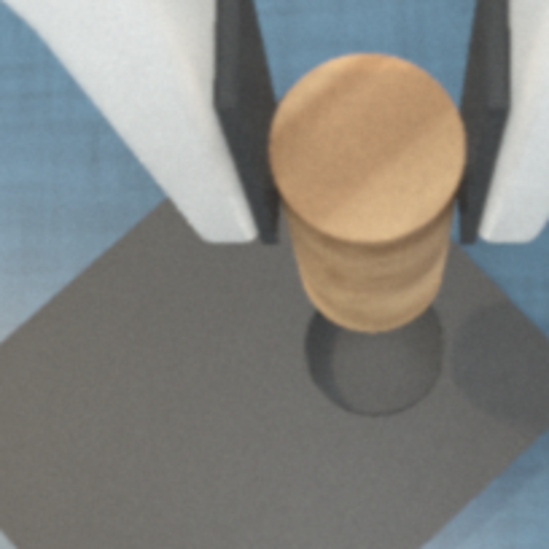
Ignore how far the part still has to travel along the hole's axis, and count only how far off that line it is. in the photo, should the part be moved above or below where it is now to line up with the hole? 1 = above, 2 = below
2
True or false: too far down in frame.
False
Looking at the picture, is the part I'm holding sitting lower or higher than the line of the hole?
higher
